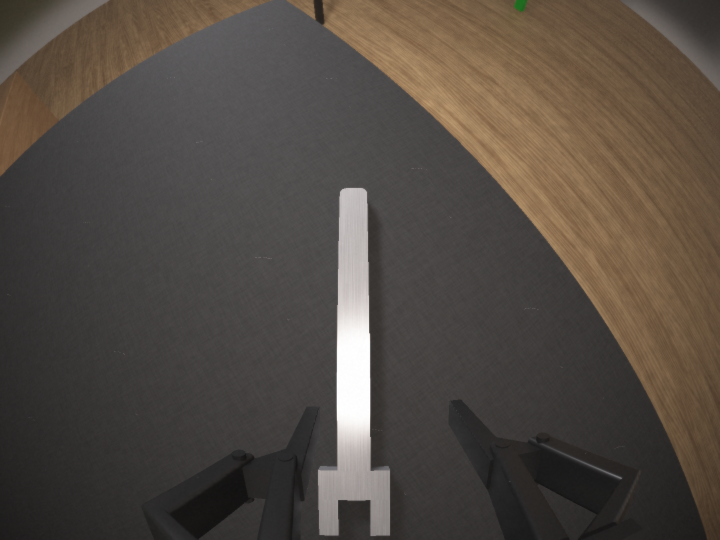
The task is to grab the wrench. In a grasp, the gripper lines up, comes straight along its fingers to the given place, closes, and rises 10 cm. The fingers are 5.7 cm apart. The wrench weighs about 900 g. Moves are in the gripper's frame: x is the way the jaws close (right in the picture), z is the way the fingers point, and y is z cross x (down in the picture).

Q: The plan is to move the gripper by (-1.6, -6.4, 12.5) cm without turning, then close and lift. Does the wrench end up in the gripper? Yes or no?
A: No

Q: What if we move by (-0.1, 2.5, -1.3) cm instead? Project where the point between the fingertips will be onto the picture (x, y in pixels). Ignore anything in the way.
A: (385, 480)

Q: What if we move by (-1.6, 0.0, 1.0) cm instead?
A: (348, 409)

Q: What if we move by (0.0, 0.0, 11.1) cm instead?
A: (373, 354)

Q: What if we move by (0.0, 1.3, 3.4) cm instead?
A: (380, 413)

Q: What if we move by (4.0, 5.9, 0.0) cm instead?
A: (462, 508)

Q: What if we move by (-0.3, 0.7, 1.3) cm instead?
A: (378, 419)

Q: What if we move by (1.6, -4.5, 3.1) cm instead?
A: (410, 307)

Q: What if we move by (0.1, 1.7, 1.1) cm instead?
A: (385, 438)
